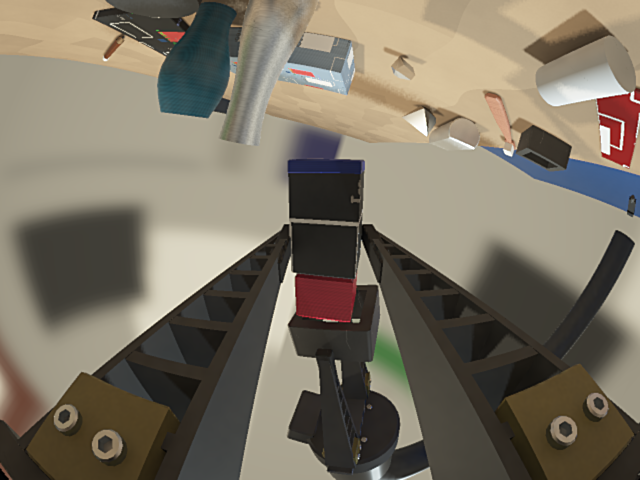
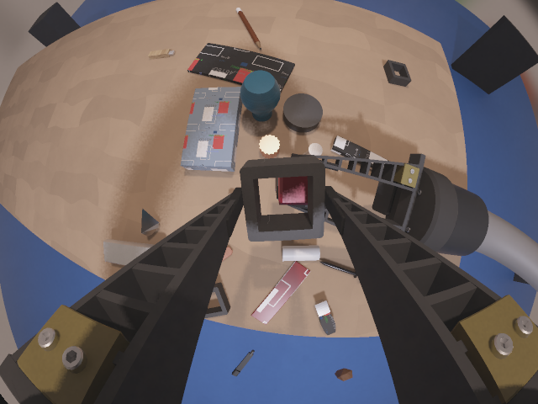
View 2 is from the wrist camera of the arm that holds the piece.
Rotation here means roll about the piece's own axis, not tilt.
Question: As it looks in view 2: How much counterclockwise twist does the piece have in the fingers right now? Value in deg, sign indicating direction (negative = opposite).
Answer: 2

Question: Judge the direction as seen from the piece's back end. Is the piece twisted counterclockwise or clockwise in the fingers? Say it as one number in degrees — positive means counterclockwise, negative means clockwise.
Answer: 2
